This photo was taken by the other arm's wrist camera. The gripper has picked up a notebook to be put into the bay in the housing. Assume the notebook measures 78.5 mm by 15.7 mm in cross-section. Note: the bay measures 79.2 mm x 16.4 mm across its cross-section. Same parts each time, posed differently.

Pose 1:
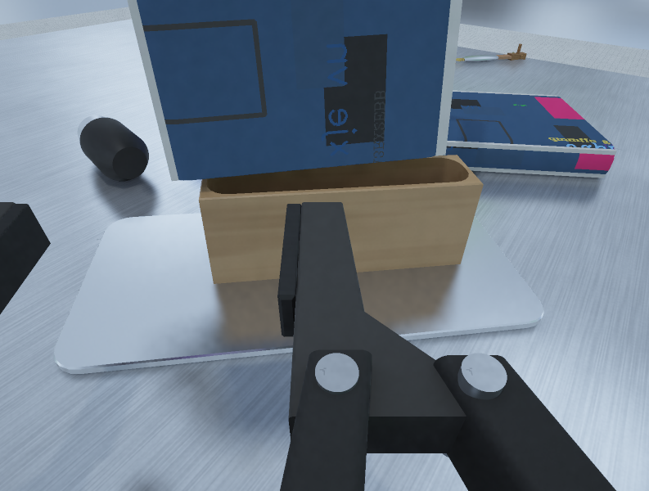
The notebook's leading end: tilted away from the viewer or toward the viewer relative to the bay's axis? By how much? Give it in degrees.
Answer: 6° toward
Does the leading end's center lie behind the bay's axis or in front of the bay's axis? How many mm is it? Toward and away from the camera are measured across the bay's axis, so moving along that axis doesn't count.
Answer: 0.8 mm in front
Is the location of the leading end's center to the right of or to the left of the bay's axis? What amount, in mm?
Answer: 9.9 mm left
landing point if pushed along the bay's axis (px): [308, 174]

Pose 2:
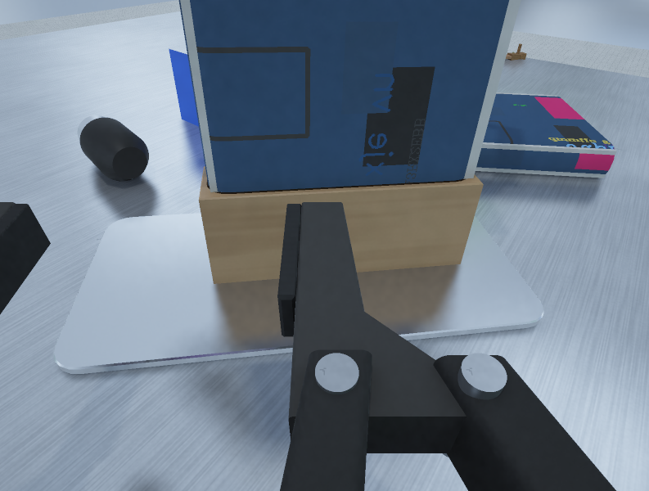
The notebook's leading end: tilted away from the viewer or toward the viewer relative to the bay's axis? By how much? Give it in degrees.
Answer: 0°
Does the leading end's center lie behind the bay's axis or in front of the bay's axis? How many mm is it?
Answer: 0.0 mm
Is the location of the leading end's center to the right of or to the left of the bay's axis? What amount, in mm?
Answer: 0.0 mm
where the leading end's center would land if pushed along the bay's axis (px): [341, 174]

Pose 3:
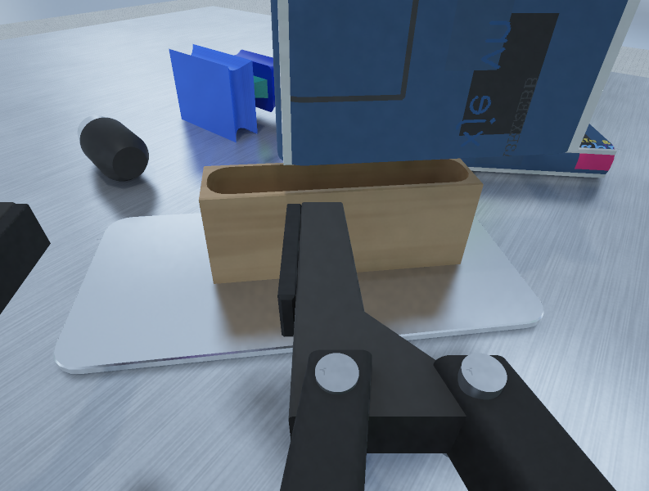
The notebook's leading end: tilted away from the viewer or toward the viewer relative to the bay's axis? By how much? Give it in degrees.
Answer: 0°
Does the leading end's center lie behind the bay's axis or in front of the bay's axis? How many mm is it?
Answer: 6.5 mm in front
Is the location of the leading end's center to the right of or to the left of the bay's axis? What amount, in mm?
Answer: 22.8 mm right
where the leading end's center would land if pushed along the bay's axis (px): [417, 192]

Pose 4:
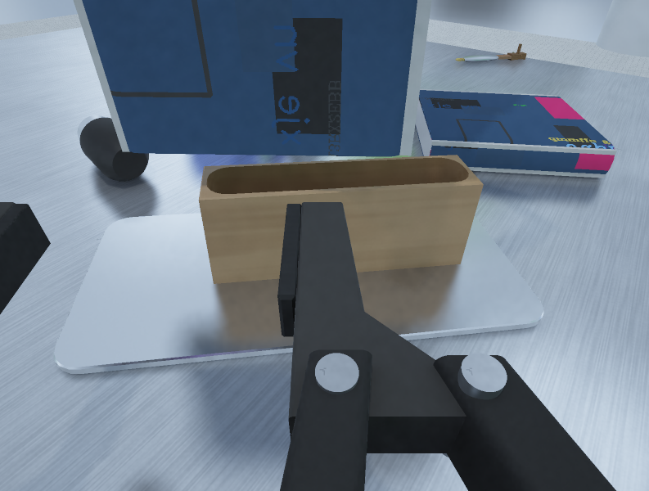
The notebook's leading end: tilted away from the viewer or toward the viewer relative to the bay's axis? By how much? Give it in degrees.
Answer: 1° away
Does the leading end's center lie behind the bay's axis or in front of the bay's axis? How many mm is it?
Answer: 2.6 mm in front
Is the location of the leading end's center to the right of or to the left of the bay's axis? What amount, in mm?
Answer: 21.6 mm left
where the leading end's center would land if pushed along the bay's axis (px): [268, 178]

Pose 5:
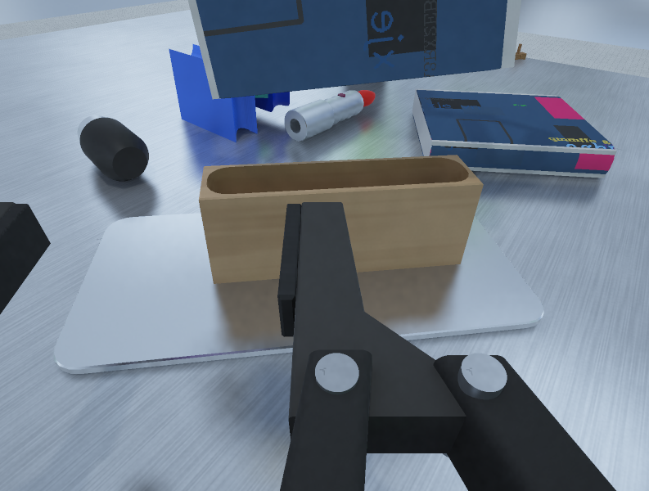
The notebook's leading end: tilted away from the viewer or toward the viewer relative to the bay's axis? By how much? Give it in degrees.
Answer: 5° toward
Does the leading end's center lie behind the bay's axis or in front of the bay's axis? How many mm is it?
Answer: 4.1 mm behind
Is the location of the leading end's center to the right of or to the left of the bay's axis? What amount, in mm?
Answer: 2.1 mm right
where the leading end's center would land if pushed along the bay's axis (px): [348, 168]

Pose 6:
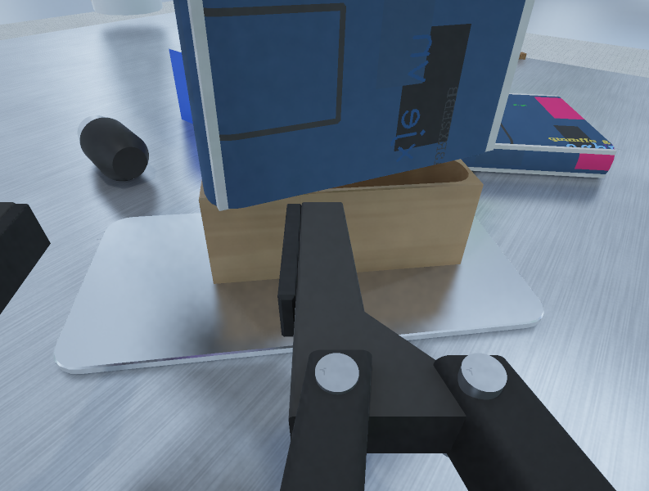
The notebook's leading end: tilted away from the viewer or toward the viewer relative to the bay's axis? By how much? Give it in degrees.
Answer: 1° toward
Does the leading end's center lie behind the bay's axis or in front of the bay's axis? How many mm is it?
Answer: 16.4 mm in front
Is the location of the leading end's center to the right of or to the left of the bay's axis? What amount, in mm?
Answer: 4.8 mm right
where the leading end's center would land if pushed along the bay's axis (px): [356, 203]

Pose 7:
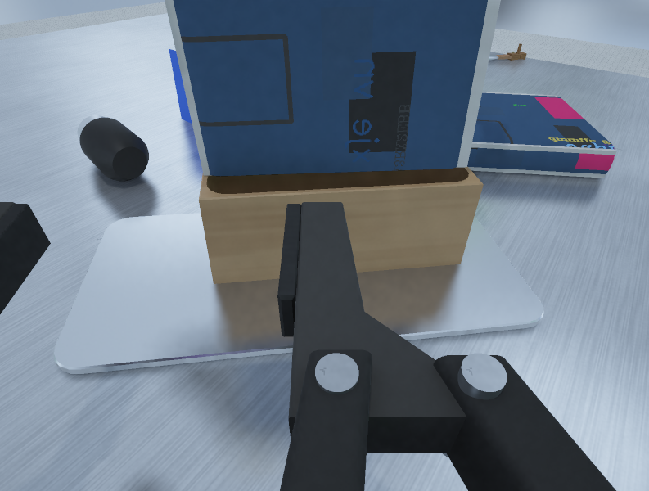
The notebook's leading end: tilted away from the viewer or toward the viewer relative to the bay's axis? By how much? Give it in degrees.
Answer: 1° away
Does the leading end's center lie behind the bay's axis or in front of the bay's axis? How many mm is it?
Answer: 4.0 mm behind
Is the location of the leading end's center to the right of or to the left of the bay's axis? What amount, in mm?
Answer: 2.8 mm left
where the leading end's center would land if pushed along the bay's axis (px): [332, 167]

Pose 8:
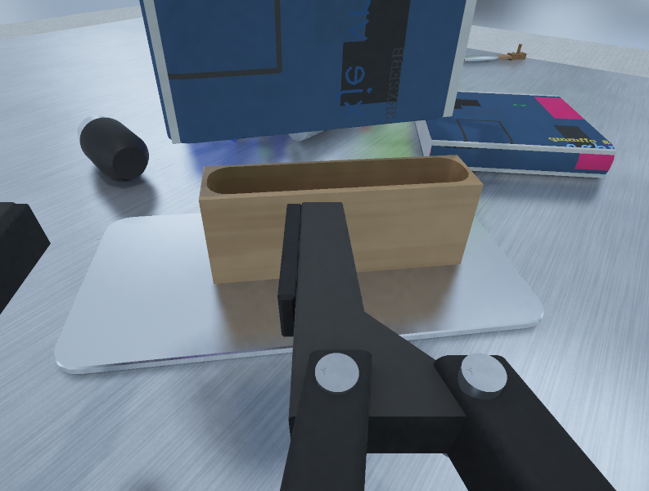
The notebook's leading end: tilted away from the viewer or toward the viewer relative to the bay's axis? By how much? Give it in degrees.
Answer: 0°
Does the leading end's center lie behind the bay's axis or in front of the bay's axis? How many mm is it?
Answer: 0.3 mm in front
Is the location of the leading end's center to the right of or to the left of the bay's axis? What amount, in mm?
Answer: 8.1 mm left
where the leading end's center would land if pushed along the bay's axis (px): [314, 173]
